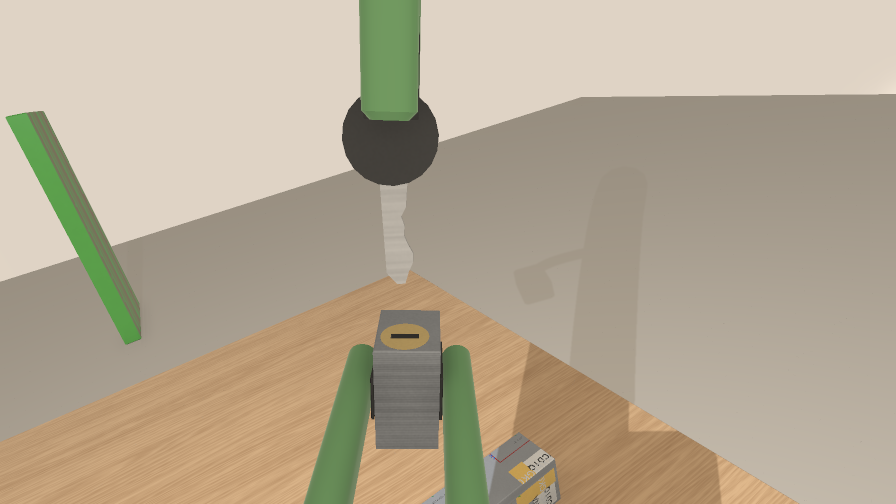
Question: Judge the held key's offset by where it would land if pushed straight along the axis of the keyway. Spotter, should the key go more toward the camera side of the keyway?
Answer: Yes
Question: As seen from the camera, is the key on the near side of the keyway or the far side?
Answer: far
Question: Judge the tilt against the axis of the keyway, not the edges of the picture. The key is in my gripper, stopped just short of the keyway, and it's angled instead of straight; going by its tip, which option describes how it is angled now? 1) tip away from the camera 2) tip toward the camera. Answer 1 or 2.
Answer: 2
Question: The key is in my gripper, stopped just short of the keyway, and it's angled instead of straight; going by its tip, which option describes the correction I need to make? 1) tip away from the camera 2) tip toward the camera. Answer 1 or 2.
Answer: 1
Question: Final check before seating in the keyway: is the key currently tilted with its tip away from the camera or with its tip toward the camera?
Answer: It is tilted with its tip 11° toward the camera.
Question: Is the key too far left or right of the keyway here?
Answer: left
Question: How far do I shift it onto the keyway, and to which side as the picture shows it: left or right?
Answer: 1 mm to the right
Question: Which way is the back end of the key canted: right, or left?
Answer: It's canted left.
